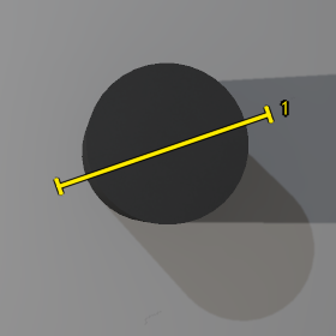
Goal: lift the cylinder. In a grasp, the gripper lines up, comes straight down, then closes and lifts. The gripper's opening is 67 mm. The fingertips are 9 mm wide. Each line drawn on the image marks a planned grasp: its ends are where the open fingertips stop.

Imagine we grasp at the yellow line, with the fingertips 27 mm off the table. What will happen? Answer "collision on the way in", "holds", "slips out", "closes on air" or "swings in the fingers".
holds
